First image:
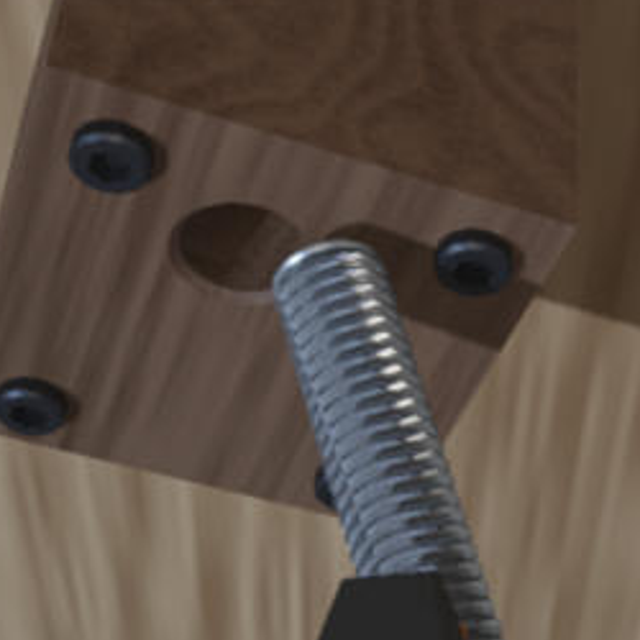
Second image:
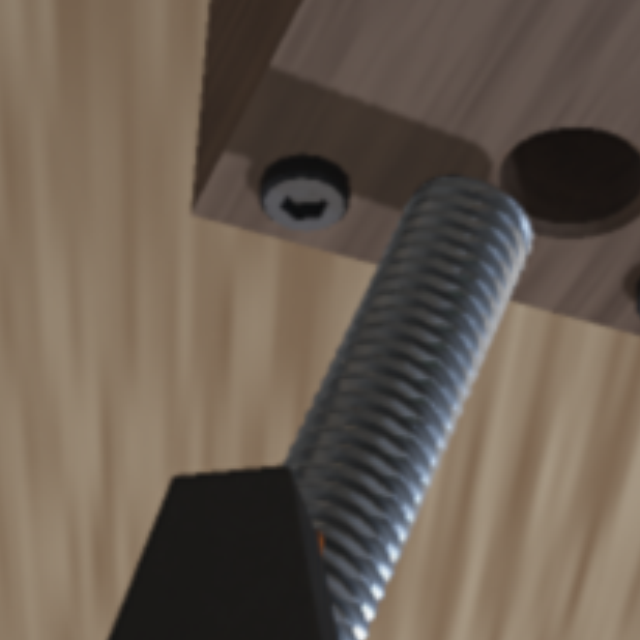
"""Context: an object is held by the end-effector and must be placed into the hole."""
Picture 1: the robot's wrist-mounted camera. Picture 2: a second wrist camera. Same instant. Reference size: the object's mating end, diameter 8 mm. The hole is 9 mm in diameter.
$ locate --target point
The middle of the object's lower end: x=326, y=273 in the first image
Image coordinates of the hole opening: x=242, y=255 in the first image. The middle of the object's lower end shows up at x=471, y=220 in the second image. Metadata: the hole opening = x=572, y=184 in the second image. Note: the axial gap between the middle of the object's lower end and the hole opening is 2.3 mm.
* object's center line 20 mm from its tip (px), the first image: x=401, y=513
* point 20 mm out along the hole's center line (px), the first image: x=210, y=484
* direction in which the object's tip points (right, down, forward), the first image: [-0.30, -0.83, 0.47]
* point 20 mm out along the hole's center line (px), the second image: x=582, y=456
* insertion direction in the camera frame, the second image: [0.00, -0.81, 0.58]
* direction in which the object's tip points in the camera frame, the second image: [0.30, -0.71, 0.63]
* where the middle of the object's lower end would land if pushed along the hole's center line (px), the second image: x=471, y=191
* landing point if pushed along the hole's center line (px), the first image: x=329, y=249

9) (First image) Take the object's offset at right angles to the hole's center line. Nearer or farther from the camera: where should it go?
farther

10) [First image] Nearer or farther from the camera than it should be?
nearer

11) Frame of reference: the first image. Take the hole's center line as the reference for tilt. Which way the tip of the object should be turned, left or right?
It should be turned to the right.

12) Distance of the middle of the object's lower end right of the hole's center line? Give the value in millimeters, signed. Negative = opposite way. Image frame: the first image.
5.9

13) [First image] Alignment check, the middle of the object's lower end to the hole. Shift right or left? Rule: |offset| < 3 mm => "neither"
left

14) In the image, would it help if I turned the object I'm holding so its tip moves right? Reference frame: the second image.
No

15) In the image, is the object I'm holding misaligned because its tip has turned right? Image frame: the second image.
Yes
